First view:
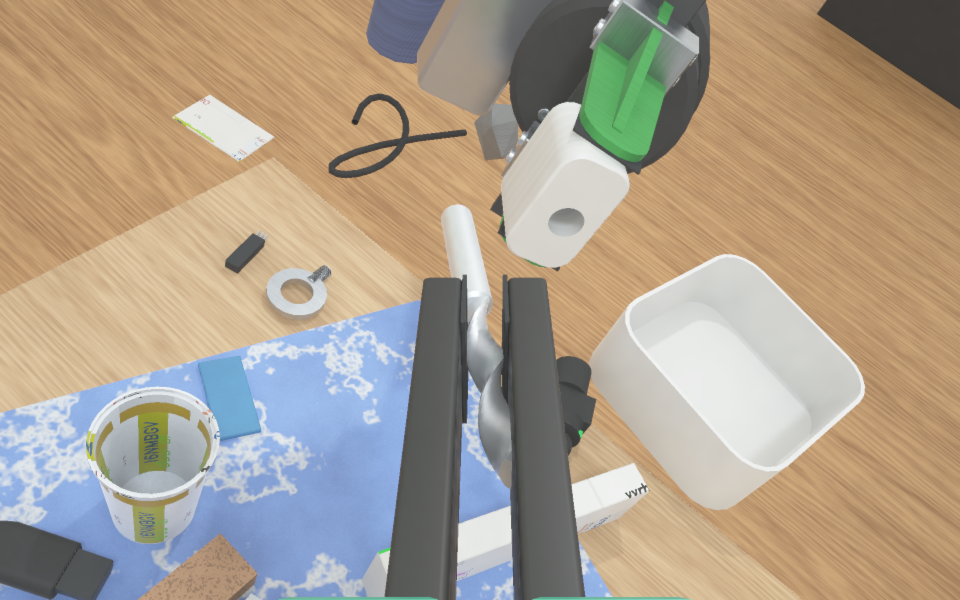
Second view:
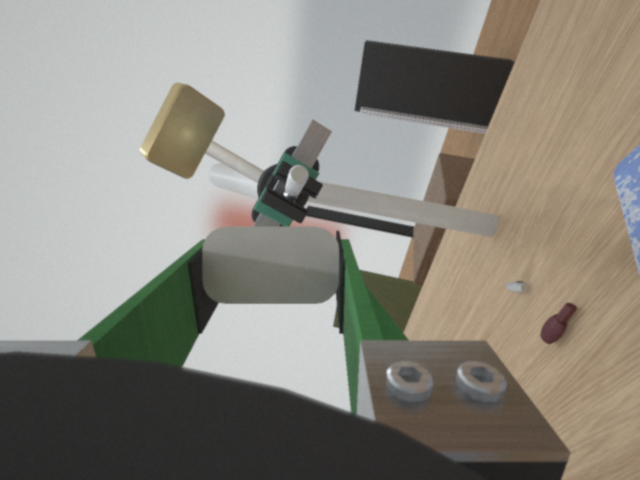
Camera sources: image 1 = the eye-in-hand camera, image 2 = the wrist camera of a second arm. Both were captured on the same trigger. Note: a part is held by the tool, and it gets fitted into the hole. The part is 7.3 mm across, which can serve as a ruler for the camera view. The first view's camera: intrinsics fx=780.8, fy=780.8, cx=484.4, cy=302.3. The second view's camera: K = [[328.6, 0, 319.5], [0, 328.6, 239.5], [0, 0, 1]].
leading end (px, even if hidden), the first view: (456, 216)
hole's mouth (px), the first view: (566, 222)
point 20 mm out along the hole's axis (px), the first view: (576, 274)
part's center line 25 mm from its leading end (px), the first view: (469, 278)
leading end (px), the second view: (298, 174)
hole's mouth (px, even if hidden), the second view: (287, 260)
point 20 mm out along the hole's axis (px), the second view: (292, 255)
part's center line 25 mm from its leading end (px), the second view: (294, 185)
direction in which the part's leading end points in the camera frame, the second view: [0.14, 0.00, -0.99]
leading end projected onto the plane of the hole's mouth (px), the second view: (296, 168)
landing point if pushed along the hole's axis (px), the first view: (455, 185)
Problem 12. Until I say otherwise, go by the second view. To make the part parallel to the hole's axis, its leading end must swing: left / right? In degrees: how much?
left, 8.2 degrees
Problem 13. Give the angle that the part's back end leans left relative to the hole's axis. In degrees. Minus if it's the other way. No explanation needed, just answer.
+8.2
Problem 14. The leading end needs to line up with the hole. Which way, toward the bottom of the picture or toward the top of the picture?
down
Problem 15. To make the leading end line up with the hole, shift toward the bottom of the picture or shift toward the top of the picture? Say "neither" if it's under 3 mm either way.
down
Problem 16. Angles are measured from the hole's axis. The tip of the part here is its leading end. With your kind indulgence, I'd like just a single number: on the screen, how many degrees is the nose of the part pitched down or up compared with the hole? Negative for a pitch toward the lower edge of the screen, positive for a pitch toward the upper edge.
+1.7°
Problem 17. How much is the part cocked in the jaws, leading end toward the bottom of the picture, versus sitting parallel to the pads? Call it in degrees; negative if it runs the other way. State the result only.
-7.9
